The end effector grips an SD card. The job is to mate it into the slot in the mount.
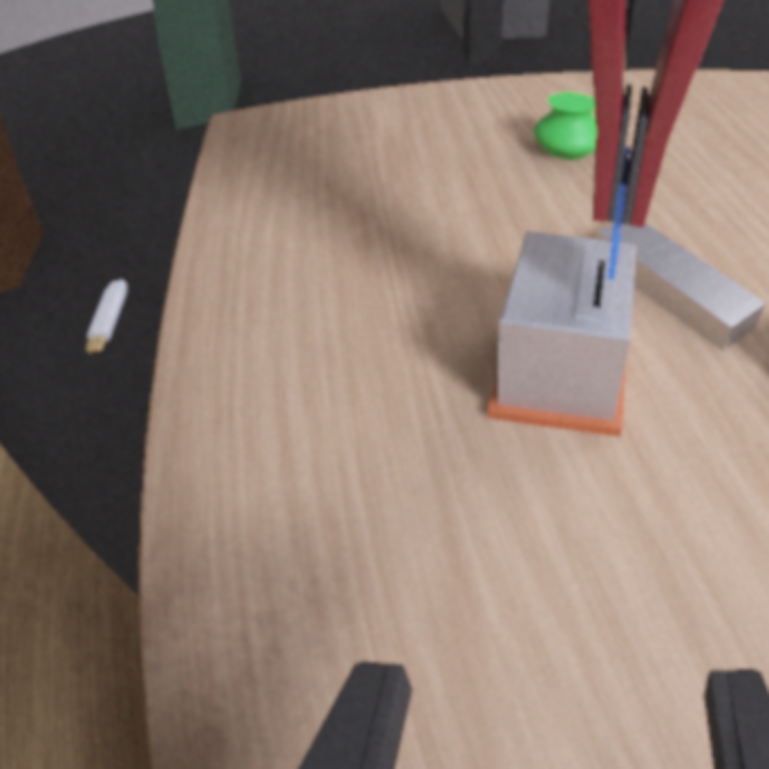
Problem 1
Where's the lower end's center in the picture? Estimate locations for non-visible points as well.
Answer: (613, 256)

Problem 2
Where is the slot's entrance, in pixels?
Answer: (599, 282)

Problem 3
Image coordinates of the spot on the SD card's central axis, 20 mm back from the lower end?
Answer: (620, 200)

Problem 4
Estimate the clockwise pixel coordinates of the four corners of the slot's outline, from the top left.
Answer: (598, 259), (606, 260), (600, 308), (592, 307)

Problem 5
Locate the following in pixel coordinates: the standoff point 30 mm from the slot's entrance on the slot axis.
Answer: (611, 202)

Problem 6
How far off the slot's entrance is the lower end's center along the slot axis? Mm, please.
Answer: 10.8 mm

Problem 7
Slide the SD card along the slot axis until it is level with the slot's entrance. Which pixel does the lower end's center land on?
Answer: (608, 283)

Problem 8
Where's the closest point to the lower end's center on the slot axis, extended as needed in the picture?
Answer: (603, 255)
